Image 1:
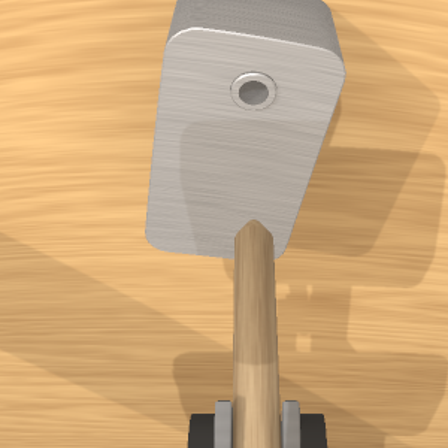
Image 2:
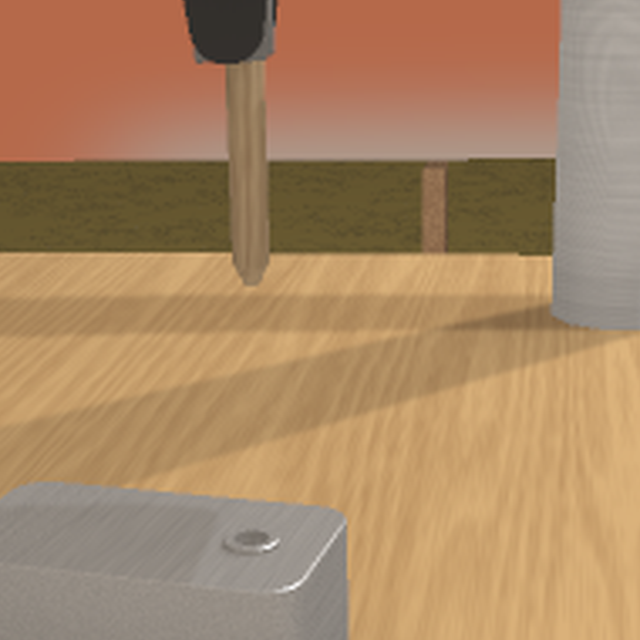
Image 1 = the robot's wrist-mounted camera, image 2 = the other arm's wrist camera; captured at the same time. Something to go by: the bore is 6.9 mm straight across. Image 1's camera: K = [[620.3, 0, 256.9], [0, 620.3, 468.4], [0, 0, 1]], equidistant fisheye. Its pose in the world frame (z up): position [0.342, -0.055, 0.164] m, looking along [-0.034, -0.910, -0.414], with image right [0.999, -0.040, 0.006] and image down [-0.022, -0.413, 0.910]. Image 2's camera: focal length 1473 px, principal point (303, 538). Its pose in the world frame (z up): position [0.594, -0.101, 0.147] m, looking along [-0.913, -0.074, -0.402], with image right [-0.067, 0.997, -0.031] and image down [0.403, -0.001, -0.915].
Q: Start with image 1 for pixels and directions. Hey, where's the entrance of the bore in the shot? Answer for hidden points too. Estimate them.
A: (253, 93)
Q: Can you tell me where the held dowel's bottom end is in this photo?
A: (253, 224)
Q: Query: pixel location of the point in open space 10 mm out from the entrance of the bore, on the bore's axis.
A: (253, 115)
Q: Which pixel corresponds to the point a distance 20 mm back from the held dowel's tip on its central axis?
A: (255, 312)
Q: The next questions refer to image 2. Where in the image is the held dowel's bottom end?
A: (251, 284)
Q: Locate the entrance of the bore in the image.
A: (251, 537)
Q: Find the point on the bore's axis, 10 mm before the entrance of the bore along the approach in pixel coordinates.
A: (249, 489)
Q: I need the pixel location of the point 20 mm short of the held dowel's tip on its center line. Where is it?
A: (248, 170)
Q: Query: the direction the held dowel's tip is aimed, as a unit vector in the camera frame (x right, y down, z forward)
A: [0.02, 0.91, 0.41]
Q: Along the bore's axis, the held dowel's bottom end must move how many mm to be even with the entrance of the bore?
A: 49.0 mm
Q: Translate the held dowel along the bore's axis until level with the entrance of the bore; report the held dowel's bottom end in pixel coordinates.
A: (263, 538)
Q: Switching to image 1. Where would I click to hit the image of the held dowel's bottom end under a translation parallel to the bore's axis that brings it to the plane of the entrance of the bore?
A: (253, 85)
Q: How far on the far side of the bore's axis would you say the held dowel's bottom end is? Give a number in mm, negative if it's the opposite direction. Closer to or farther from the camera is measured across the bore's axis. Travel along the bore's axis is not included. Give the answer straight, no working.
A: -2.2
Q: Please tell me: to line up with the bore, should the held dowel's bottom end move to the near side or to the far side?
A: far side
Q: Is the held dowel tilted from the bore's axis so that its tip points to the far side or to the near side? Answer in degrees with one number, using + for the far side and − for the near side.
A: 1
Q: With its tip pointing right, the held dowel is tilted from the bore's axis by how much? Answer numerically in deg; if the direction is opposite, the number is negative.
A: 0
